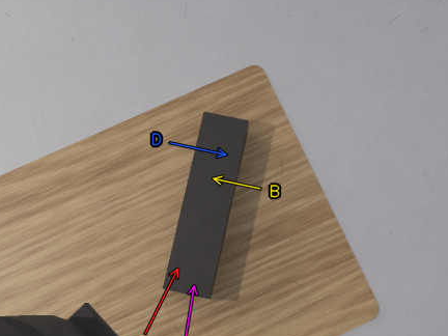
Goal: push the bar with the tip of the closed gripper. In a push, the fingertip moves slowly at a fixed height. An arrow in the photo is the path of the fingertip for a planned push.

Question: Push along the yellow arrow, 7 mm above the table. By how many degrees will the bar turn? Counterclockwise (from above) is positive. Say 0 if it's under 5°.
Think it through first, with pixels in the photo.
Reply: The push goes from [260, 188] to [213, 178].
In the photo, it goes mostly left.
The center of mass is at [207, 205].
The push's line passes above the center of mass.
Pushing left, above the center of mass, turns it counterclockwise.
Answer: 25
